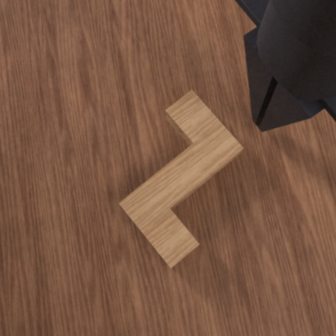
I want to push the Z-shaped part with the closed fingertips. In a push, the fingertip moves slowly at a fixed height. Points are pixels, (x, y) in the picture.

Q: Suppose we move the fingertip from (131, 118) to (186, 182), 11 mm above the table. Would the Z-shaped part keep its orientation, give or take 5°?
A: Yes
